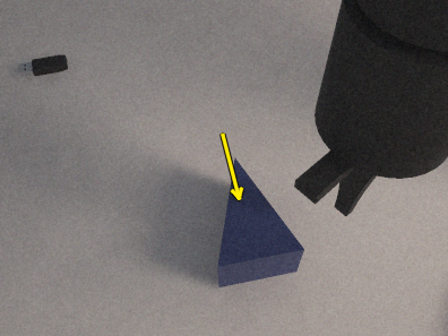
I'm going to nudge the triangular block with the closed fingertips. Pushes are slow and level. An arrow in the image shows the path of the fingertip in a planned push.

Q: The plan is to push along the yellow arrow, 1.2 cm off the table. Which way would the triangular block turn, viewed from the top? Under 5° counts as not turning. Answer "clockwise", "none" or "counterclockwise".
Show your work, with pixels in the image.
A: The push goes from (222, 134) to (239, 198).
In the image, it goes mostly down.
The center of mass is at (250, 233).
The push's line passes through the center of mass.
Pushing down, through the center of mass, slides it with almost no turn.
Answer: none
